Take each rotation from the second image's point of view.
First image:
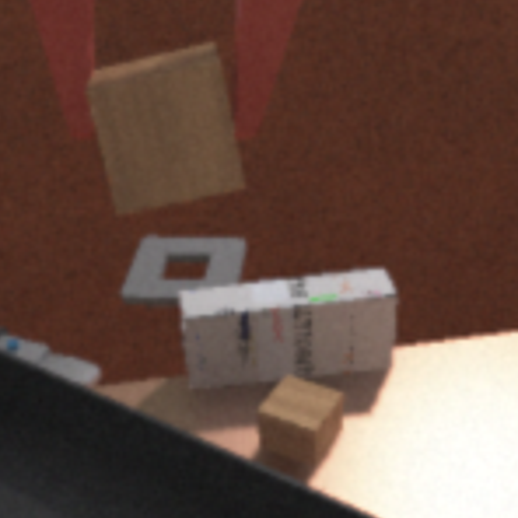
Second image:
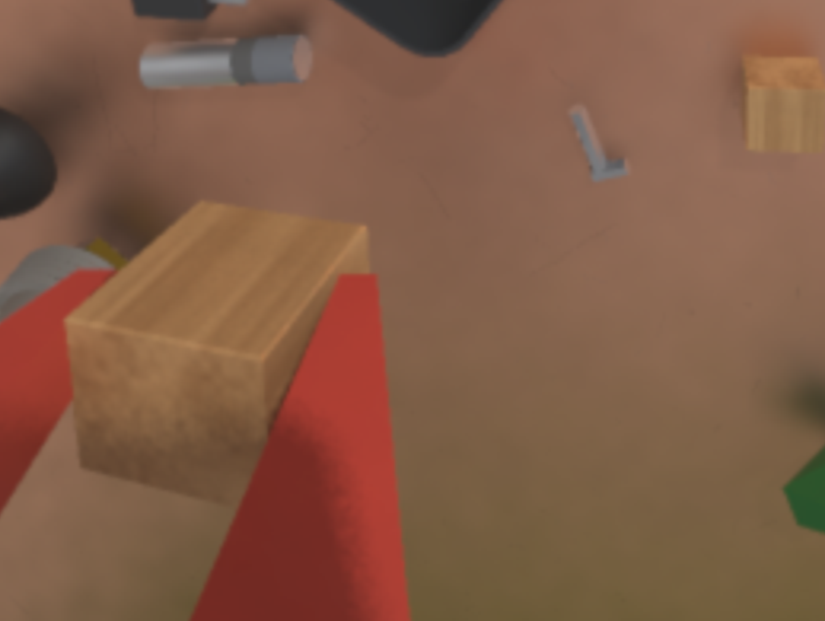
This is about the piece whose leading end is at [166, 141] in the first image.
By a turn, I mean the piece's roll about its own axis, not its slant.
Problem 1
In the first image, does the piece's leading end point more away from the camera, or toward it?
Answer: Toward
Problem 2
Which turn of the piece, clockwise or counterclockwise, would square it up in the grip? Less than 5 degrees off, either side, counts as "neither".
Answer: Counterclockwise
